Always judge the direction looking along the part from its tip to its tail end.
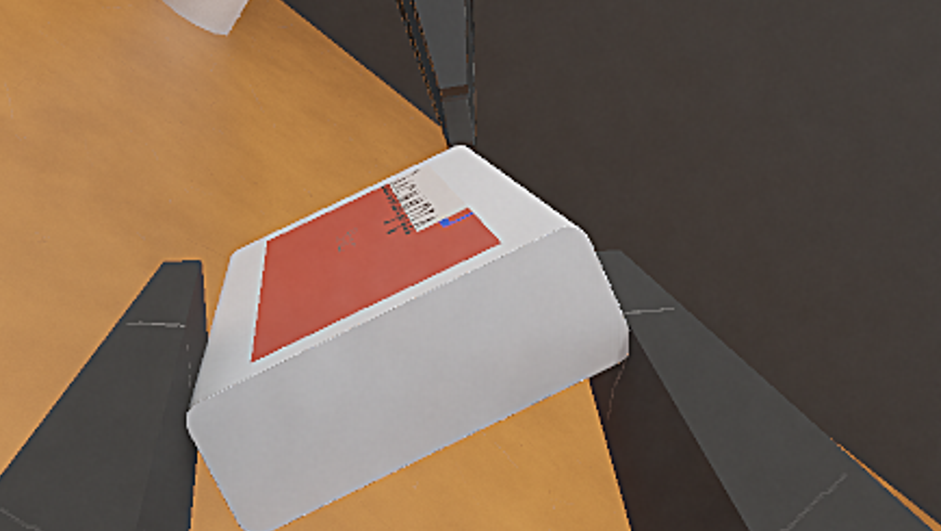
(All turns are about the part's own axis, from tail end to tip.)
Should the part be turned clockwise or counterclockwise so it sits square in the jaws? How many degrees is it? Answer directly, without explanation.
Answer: 25° counterclockwise
